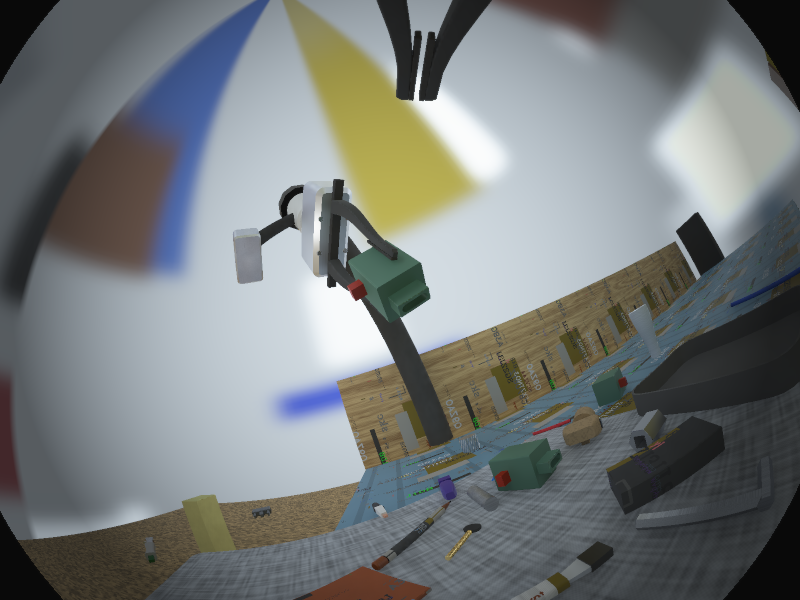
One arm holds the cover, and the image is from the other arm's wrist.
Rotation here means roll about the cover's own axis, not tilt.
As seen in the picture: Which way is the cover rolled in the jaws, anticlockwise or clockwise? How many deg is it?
anticlockwise, 25 deg

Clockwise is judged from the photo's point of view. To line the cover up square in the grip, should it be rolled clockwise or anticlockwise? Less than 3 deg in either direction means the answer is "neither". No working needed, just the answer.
clockwise

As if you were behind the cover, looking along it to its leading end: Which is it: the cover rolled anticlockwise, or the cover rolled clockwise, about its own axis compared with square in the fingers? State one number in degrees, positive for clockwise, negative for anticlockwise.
25
